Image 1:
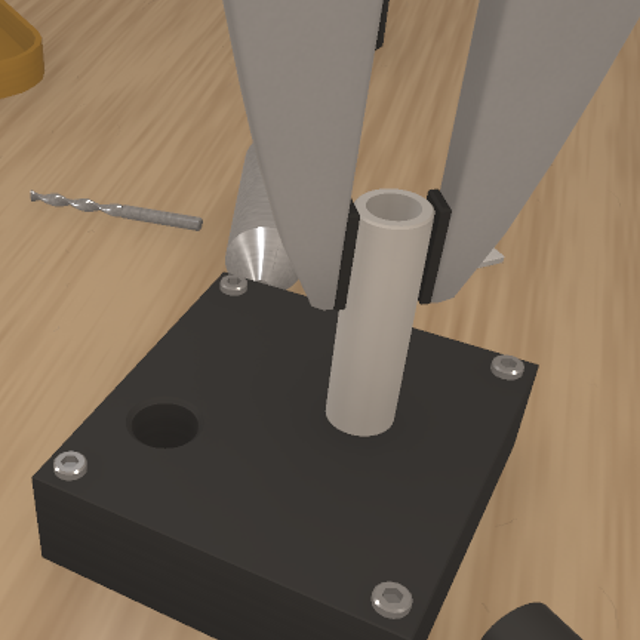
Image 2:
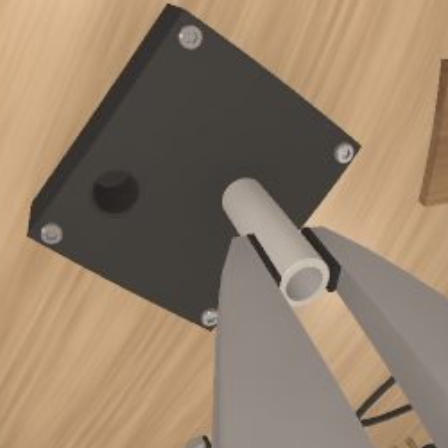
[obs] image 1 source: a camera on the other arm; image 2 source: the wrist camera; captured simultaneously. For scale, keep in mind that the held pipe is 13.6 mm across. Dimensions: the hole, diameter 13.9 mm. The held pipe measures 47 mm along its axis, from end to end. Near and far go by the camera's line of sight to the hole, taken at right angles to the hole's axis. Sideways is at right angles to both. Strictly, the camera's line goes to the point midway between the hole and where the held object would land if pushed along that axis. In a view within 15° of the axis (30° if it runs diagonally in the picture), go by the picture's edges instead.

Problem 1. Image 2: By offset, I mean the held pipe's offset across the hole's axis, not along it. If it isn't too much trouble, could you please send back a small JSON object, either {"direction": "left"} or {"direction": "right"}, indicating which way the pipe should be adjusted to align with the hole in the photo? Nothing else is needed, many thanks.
{"direction": "left"}
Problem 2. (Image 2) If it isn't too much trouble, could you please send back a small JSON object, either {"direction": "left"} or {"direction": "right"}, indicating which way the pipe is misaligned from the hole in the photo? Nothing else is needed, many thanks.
{"direction": "right"}
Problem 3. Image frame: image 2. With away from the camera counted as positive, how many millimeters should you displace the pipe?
-20.3 mm
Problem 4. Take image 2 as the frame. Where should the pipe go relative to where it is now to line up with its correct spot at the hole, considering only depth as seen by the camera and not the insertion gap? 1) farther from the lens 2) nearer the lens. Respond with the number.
2
